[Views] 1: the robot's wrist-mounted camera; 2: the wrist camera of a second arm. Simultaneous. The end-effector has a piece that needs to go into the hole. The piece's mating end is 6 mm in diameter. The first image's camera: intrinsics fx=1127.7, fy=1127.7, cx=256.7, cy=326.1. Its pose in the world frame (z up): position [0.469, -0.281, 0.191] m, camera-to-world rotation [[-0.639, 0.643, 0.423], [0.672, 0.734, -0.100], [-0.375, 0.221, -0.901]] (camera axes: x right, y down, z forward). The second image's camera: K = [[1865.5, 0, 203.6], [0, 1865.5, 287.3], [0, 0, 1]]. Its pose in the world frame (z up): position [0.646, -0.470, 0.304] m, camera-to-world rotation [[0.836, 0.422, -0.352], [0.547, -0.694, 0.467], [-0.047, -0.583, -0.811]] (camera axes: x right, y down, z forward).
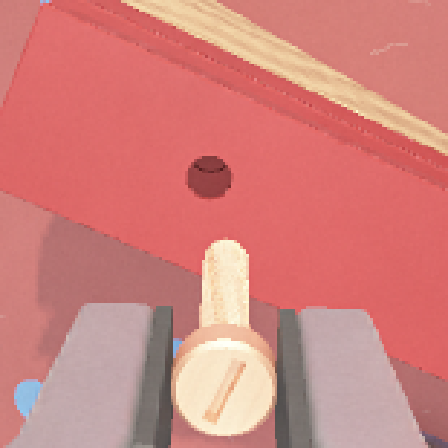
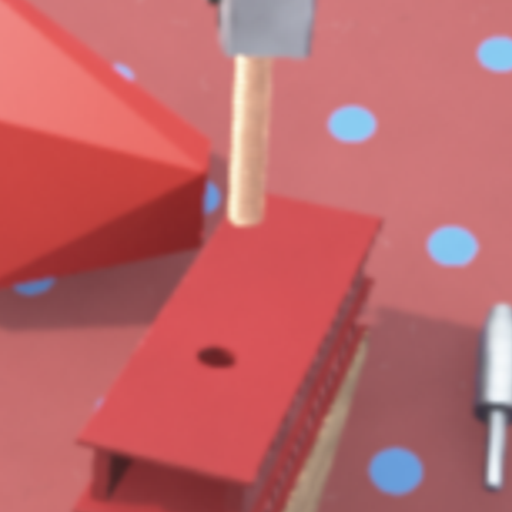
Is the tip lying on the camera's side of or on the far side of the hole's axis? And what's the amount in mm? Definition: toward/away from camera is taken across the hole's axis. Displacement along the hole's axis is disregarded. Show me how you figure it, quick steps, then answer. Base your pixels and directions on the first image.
The first image: tip at (225, 258), hole at (209, 178)
The second image: tip at (245, 218), hole at (217, 357)
Let g be the gap along the axis, d the offset away from the first image's camera, and s the offset to the right in the first image
s ≈ 2.8 mm
In the first image it looks 10.9 mm out along the axis: 0.31 g + 0.95 d - 0.02 s = 10.9
In the second image it looks 24.5 mm out along the axis: 0.85 g + 0.09 d + 0.51 s = 24.5
Solving: g = 26.9 mm, d = 2.8 mm
Answer: Far side, 2.8 mm

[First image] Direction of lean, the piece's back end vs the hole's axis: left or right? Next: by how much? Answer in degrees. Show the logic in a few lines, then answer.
Tip at (225, 258)
30 mm back along its center line: (224, 343)
If it were straight, that would be at (225, 355)
The difference has a component of 0.6 px left
At about 8.65 px/mm, that's 0.6 / 8.65 = 0.1 mm
Its back end leans asin(0.1 / 30) = 0° that way
Answer: 0 degrees

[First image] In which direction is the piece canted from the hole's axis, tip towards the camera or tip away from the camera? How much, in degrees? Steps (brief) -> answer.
If it were straight, the piece would be seen about 22° from end-on
It's seen about 19° from end-on
Its back end leans 22 - 19 = 3° towards the camera, so its tip points away from the camera
Answer: Away, 3 degrees
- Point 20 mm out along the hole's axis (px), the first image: (207, 221)
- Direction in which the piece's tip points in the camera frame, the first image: [-0.02, -0.38, 0.92]
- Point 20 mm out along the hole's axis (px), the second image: (227, 259)
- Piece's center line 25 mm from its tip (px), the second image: (253, 85)
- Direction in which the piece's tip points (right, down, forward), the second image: [-0.04, 0.87, 0.50]
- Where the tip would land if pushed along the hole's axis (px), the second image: (231, 349)
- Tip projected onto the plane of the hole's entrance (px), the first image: (226, 195)

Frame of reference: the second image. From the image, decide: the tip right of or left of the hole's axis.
Right

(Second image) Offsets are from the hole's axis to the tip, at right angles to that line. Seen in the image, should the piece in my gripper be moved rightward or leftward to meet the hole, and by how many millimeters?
Leftward, 2.4 mm
